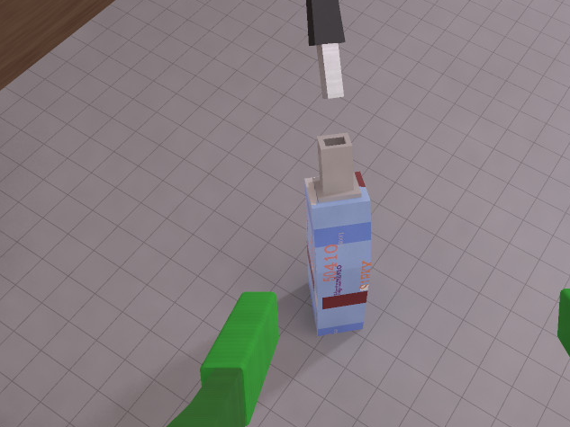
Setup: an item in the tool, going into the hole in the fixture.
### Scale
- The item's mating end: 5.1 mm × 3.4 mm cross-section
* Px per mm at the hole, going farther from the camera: 1.8
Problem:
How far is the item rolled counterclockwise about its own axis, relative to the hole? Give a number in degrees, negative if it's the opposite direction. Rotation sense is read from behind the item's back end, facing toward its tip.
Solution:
21
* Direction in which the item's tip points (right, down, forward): [0.11, 0.96, 0.24]
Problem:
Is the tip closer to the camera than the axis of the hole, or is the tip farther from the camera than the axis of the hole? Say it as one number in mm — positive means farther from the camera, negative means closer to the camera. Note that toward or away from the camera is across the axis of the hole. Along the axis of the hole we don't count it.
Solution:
4.3
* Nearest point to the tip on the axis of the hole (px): [332, 105]
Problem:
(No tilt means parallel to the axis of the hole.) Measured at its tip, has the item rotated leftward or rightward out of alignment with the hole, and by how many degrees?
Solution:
Rightward, 4°
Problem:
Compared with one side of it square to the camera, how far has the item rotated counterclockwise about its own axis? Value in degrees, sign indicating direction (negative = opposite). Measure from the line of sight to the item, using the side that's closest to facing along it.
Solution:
28
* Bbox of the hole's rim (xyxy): [323, 136, 345, 145]
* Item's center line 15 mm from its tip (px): [327, 43]
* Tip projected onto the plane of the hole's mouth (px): [335, 133]
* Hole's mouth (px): [334, 140]
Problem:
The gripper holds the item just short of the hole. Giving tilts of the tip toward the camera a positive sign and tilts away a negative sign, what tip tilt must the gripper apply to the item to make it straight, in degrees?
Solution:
-26°
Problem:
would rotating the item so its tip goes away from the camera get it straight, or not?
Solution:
yes
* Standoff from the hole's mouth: 11.6 mm
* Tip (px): [333, 97]
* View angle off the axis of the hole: 58 degrees
